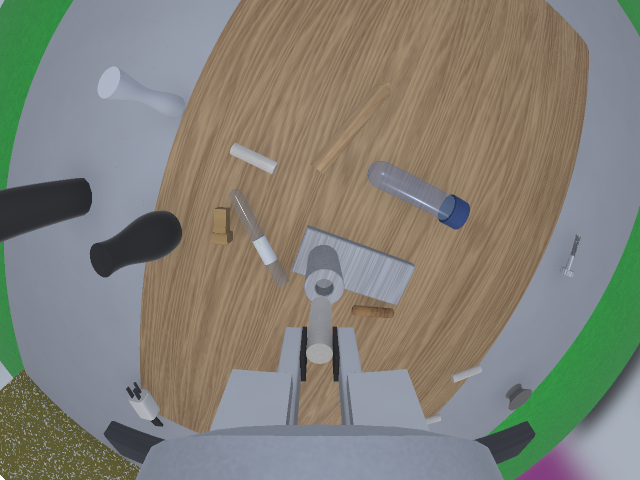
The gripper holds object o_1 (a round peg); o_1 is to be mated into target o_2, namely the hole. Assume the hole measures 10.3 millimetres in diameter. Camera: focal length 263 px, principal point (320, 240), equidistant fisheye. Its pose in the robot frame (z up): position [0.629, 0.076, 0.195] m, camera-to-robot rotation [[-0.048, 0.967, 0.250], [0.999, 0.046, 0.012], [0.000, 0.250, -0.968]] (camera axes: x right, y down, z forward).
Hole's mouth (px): (324, 288)
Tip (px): (320, 305)
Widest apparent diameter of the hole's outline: 18 px
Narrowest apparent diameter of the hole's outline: 16 px
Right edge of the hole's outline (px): (333, 287)
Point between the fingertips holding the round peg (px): (319, 338)
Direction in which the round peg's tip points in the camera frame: [0.02, -0.25, 0.97]
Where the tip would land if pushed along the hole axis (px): (320, 284)
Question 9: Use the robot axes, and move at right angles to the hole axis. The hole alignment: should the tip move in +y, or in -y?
+y
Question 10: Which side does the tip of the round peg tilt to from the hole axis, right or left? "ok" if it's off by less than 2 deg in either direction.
ok
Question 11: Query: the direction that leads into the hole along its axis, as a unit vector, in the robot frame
[0.00, 0.00, -1.00]
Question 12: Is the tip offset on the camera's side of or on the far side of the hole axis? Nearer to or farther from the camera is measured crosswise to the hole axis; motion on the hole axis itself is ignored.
Camera's side
